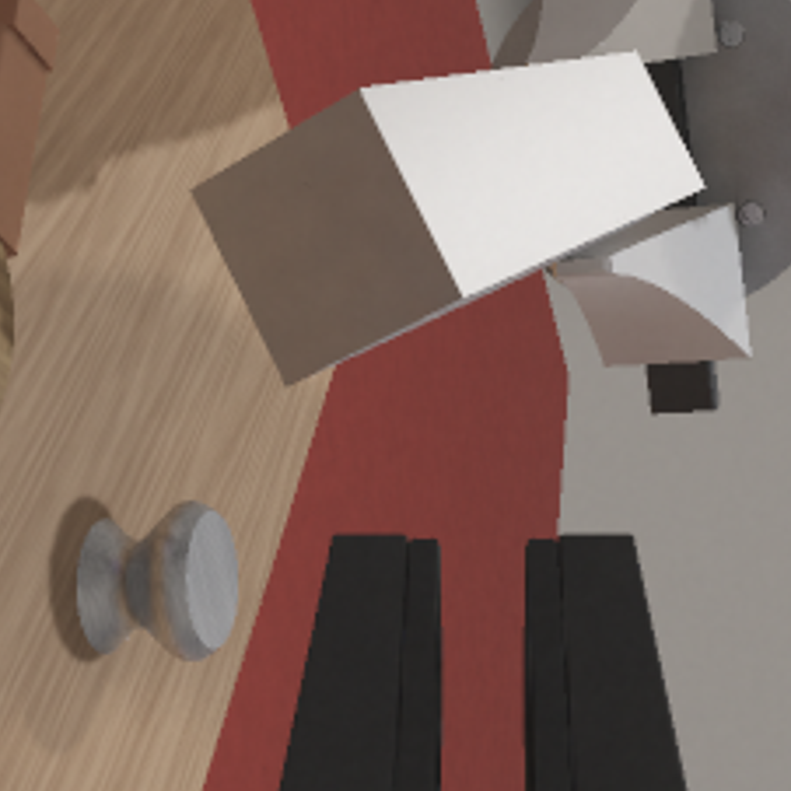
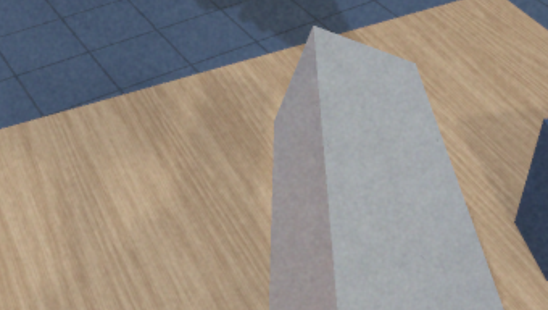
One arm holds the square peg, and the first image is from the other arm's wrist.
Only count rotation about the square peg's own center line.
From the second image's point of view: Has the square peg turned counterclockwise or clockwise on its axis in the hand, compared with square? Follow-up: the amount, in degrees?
Clockwise, 21°
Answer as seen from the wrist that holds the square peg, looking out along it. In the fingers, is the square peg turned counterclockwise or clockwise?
Clockwise
